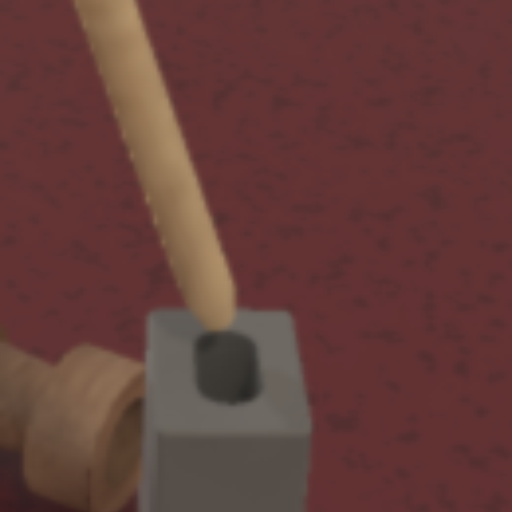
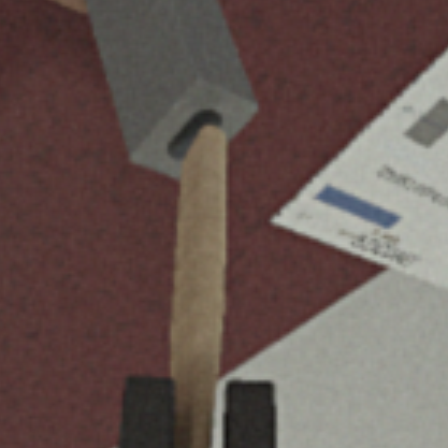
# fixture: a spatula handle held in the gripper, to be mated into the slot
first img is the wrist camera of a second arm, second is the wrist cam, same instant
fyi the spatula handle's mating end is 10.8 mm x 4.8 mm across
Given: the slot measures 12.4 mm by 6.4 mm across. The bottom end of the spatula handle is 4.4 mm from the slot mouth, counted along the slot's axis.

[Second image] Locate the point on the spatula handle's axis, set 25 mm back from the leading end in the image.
(200, 231)
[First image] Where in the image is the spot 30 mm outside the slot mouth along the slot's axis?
(245, 90)
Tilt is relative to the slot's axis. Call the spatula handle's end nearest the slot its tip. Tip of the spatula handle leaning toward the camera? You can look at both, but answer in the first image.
No
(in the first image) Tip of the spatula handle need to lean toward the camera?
Yes
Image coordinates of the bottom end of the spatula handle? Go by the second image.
(204, 140)
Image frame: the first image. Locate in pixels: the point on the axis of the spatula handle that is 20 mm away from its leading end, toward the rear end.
(153, 140)
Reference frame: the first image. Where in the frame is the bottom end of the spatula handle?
(214, 312)
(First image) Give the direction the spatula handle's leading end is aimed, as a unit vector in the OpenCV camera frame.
[0.29, 0.85, 0.44]
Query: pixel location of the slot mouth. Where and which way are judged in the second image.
(194, 135)
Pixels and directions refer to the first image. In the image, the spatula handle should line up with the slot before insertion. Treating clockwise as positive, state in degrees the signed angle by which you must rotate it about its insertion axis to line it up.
+9°
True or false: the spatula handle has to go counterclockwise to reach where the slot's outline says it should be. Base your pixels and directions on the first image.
False.
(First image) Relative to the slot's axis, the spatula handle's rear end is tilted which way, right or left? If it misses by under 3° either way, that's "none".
Left
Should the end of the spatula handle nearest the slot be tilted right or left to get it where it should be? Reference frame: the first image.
left
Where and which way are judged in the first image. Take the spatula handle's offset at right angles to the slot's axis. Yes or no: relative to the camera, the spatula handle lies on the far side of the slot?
Yes
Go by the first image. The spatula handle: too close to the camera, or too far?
Too far
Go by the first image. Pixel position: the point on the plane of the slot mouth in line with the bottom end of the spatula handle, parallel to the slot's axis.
(212, 350)
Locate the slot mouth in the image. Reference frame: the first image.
(227, 366)
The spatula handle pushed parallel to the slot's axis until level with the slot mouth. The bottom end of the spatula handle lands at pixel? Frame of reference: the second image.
(198, 122)
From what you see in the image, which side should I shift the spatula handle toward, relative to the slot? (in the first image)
The right
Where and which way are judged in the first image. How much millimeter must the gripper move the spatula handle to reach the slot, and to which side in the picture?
1.5 mm to the right
